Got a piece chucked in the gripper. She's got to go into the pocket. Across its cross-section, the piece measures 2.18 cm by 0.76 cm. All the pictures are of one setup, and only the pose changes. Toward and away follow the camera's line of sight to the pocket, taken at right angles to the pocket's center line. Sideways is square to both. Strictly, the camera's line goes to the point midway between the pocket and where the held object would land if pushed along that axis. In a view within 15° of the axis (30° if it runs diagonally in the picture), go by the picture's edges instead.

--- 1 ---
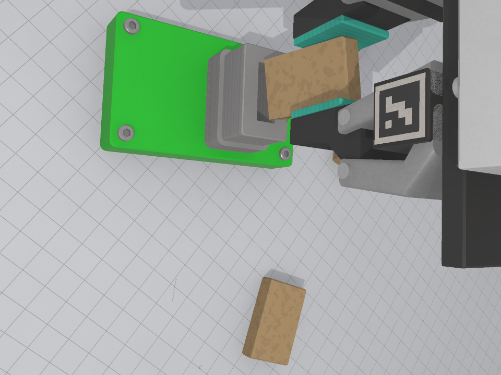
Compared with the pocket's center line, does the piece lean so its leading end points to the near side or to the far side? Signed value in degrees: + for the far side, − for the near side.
-8
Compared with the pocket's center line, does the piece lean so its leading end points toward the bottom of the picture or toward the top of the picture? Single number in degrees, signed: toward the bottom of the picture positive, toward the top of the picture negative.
-5
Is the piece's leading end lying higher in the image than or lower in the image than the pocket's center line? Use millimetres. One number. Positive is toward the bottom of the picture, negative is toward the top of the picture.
0.0
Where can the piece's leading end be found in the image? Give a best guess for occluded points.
(272, 90)
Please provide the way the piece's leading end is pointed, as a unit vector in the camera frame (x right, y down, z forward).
[-0.66, 0.01, 0.75]

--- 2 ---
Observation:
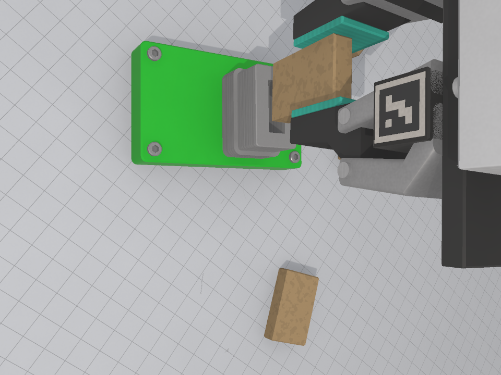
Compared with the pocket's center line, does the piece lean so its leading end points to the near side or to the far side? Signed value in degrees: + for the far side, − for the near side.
2
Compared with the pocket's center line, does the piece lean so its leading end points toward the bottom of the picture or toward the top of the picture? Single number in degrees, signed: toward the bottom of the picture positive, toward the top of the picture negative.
1
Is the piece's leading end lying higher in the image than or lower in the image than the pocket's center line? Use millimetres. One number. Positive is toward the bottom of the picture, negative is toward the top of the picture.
-4.4
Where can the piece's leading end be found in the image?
(280, 94)
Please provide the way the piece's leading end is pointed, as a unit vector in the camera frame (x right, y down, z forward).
[-0.49, 0.04, 0.87]

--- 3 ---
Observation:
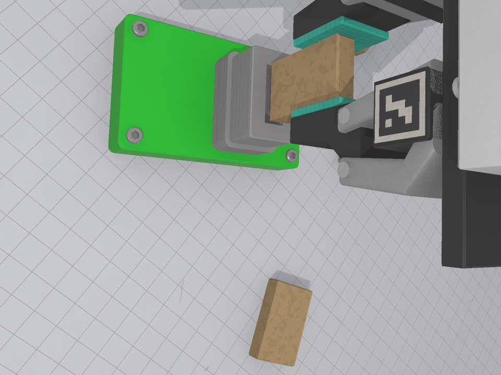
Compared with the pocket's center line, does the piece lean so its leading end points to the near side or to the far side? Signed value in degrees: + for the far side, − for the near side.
0
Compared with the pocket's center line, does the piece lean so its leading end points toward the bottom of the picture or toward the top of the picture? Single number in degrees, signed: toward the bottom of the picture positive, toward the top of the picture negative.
0
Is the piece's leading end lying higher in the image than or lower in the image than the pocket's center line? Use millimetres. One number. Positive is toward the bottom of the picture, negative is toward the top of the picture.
0.0
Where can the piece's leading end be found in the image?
(278, 94)
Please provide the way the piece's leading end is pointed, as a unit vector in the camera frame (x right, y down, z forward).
[-0.54, 0.04, 0.84]

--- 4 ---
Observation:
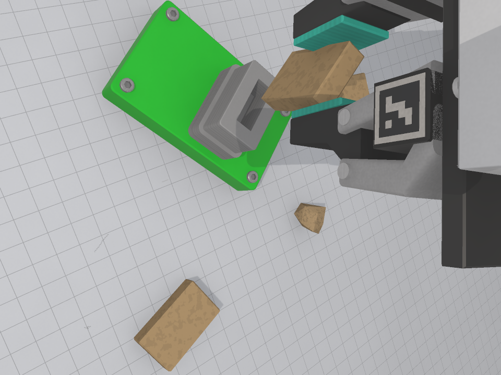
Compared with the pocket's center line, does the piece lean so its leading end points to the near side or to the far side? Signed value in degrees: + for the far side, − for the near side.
11
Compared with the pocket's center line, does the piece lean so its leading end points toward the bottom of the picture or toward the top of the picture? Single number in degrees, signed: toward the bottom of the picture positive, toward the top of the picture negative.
-8
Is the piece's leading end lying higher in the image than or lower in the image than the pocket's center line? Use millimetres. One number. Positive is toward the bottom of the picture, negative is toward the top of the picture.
-5.1
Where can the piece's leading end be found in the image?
(282, 81)
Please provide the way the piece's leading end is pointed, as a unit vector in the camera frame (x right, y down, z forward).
[-0.43, -0.16, 0.89]

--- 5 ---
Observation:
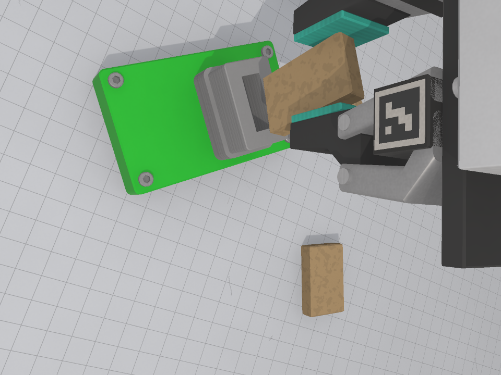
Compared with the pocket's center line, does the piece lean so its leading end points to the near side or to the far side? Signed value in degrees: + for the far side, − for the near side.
-18
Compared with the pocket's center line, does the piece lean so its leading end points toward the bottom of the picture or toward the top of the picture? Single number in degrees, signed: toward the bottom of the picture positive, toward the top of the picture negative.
8
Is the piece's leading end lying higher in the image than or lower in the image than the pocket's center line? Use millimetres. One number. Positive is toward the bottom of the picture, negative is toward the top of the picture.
3.9
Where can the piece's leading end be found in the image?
(272, 108)
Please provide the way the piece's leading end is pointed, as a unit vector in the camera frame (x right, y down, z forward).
[-0.67, 0.26, 0.70]

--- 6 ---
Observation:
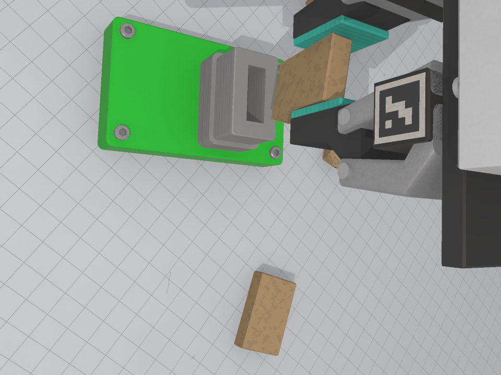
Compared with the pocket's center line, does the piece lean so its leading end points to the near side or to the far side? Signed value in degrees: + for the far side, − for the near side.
8
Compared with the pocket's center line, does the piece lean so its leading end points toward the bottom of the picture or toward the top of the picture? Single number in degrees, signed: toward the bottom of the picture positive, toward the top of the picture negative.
3
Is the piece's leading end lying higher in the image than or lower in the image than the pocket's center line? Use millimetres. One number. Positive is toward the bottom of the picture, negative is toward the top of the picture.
3.6
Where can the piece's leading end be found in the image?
(283, 94)
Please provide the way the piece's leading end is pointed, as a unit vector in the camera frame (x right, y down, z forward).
[-0.41, 0.03, 0.91]

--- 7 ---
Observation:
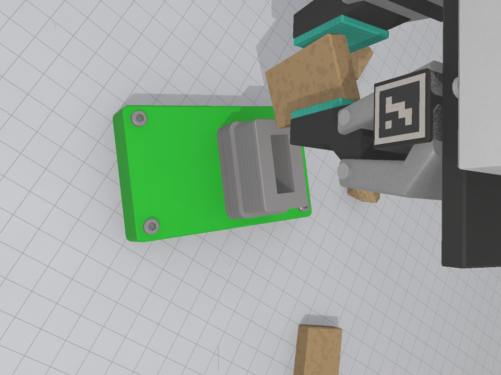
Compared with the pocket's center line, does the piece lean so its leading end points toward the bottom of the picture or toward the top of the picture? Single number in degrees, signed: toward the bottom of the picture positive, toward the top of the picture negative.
3
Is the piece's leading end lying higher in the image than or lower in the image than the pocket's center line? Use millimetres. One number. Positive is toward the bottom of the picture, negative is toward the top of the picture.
-23.4
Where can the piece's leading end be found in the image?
(278, 100)
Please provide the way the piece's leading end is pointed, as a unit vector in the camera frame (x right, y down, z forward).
[-0.53, 0.13, 0.84]

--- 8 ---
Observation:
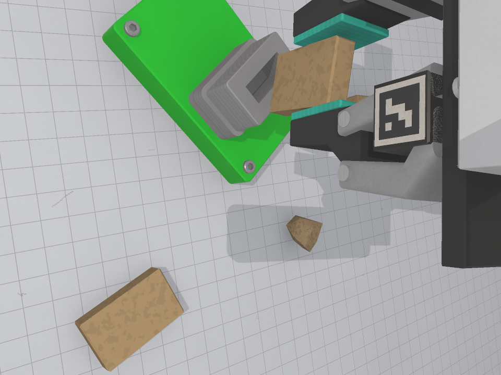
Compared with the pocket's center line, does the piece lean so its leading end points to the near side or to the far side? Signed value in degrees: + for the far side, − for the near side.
10
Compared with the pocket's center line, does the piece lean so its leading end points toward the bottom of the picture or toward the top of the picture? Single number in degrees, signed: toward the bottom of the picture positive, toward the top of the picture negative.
-4
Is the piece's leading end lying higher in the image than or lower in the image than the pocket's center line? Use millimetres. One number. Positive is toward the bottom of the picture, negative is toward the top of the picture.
5.0
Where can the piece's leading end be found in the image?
(281, 86)
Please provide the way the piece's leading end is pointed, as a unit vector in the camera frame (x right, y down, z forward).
[-0.46, -0.08, 0.88]
